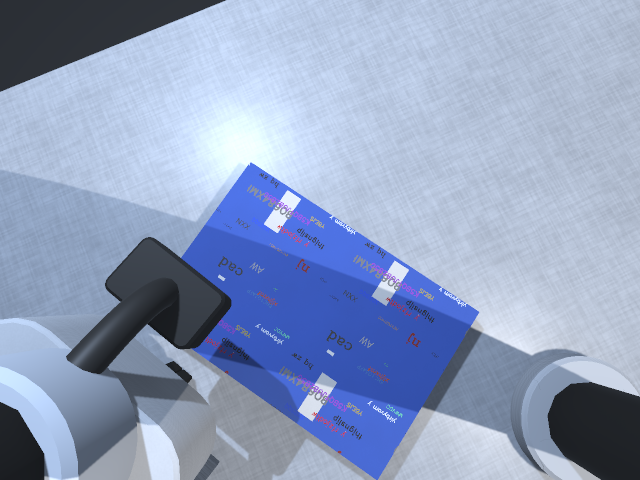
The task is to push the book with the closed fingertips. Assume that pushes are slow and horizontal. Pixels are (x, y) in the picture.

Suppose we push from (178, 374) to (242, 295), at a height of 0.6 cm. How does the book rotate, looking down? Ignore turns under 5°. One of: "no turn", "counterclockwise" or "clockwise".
clockwise
